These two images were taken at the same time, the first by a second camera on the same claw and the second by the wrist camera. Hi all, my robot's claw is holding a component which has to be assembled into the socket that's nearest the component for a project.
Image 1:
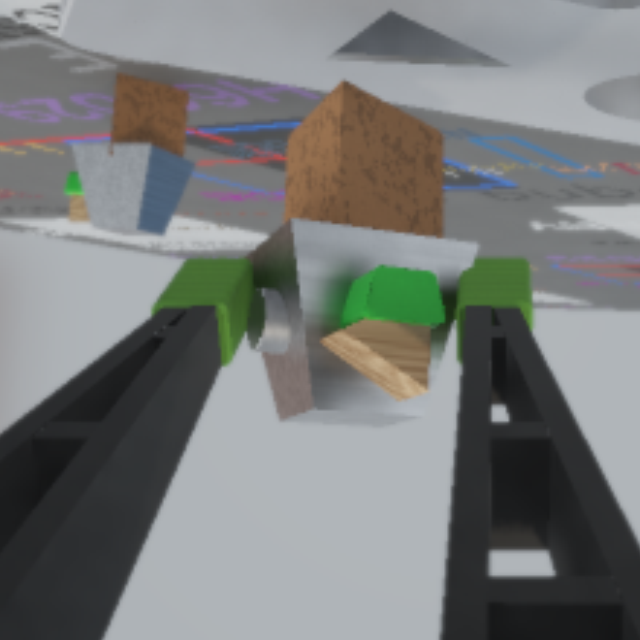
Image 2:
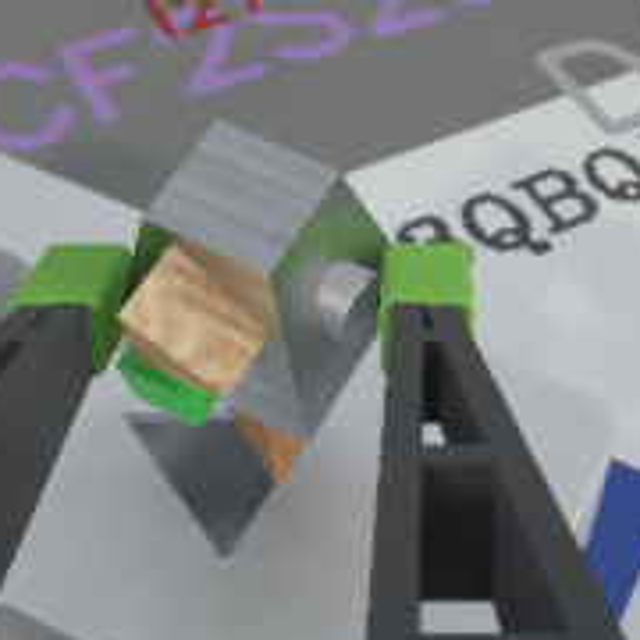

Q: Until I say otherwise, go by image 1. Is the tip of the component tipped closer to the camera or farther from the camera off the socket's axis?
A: farther
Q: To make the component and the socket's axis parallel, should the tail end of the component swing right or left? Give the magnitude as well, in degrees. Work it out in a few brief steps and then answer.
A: Tip at (358, 115)
30 mm back along its center line: (352, 326)
If it were straight, that would be at (342, 330)
The difference has a component of 10.7 px right
At about 7.42 px/mm, that's 10.7 / 7.42 = 1.4 mm
Its tail end leans asin(1.4 / 30) = 3° that way, so its tip points left
=> left, 3°
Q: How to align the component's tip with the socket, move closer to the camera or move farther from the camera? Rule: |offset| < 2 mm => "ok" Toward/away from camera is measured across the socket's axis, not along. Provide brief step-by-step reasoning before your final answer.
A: Image 1: tip at (358, 115), socket at (409, 47)
Image 2: tip at (280, 394), socket at (225, 460)
Let g be the gap along the axis, d the offset away from image 1's camera, and s the offset to the right in image 1
s ≈ -6.3 mm
In image 1 it looks 9.9 mm out along the axis: 0.96 g + 0.28 d + 0.01 s = 9.9
In image 2 it looks 7.6 mm out along the axis: 0.56 g + 0.79 d + 0.22 s = 7.6
Solving: g = 8.9 mm, d = 5.1 mm
=> closer
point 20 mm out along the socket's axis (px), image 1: (399, 192)
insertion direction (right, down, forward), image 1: [0.07, -0.99, 0.08]
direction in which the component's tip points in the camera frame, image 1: [0.00, -0.97, 0.23]
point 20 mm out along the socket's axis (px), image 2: (218, 364)
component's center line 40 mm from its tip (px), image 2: (244, 208)
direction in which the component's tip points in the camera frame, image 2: [0.02, 0.54, 0.84]
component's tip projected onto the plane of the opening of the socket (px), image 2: (281, 436)
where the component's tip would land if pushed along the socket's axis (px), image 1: (363, 53)
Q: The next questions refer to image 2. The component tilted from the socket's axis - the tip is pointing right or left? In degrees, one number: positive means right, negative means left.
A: 5
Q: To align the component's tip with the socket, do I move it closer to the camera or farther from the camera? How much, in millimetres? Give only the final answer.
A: closer, 3.3 mm
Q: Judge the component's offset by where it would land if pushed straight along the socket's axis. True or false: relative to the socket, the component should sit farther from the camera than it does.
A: False
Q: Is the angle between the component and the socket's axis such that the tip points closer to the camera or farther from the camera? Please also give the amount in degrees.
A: farther, 8°
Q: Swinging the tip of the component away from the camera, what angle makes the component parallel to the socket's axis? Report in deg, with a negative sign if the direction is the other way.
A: -8
